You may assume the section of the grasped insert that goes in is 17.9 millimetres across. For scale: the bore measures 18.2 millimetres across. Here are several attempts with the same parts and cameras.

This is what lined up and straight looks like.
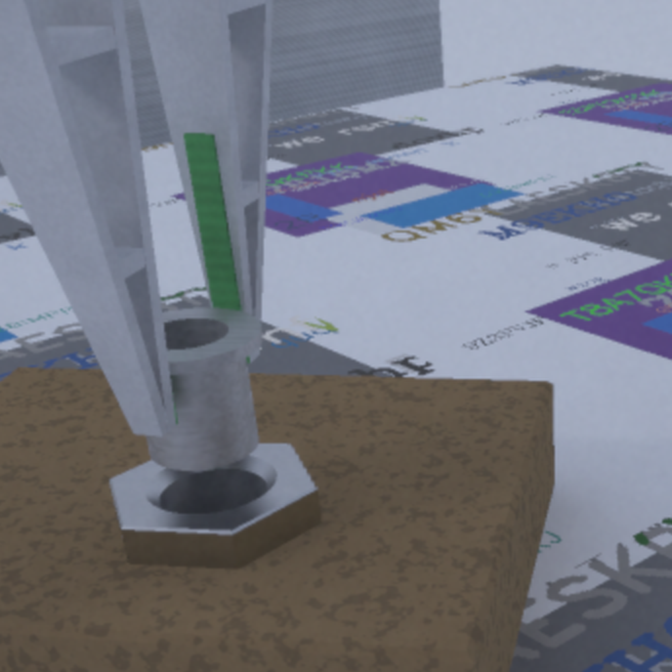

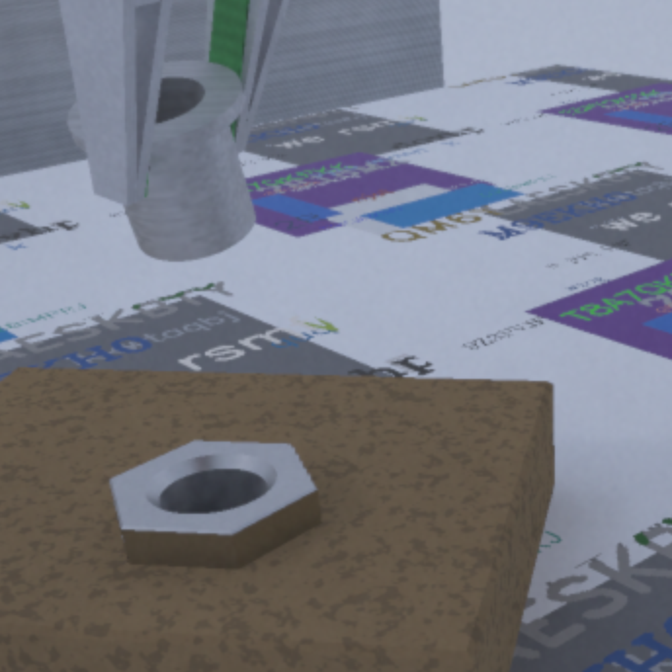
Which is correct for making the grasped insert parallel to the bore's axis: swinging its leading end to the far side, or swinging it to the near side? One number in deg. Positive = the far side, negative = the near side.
-14
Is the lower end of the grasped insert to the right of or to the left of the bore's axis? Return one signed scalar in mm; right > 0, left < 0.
+4.6
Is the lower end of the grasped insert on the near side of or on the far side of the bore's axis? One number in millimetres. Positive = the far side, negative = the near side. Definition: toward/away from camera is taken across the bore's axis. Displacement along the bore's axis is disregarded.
-2.9
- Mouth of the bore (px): [211, 482]
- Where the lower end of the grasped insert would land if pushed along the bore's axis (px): [240, 485]
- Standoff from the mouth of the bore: 43.3 mm
